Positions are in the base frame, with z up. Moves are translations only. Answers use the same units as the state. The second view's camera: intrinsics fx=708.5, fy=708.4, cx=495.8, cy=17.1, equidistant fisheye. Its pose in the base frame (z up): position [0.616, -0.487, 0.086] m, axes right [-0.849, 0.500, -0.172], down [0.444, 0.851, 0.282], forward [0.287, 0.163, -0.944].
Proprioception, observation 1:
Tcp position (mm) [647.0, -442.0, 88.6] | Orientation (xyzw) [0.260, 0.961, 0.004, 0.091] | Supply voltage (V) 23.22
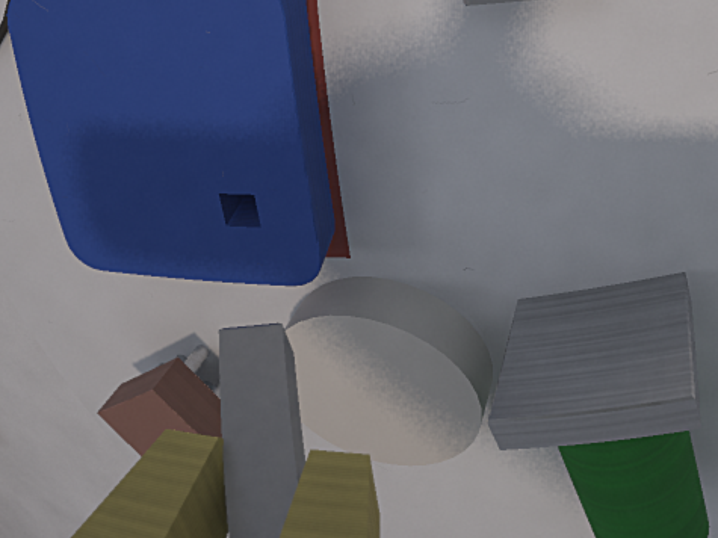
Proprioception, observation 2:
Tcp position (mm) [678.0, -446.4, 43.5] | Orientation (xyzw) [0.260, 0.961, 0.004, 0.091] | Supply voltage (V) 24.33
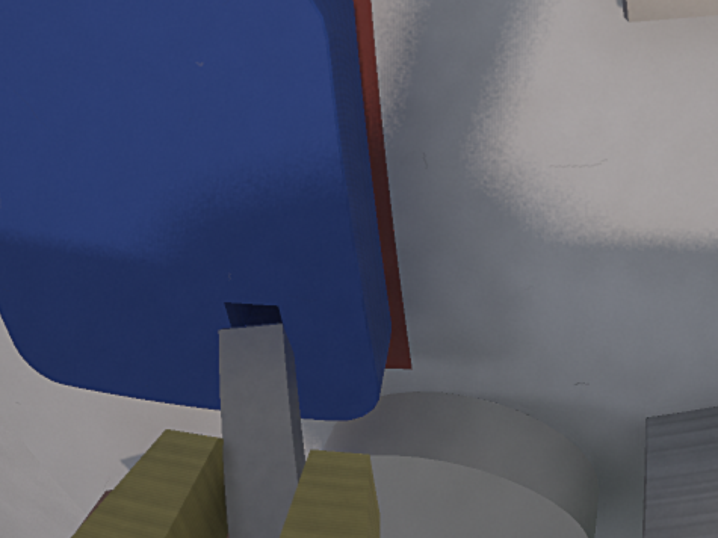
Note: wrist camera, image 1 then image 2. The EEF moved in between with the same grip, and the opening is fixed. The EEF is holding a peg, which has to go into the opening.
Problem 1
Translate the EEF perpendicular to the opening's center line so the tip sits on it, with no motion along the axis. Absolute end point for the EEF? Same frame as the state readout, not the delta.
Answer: [685.5, -442.3, 44.3]
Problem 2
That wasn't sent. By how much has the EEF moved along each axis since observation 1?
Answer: [31.0, -4.4, -45.1]
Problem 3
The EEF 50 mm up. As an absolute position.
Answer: [678.0, -446.4, 93.5]
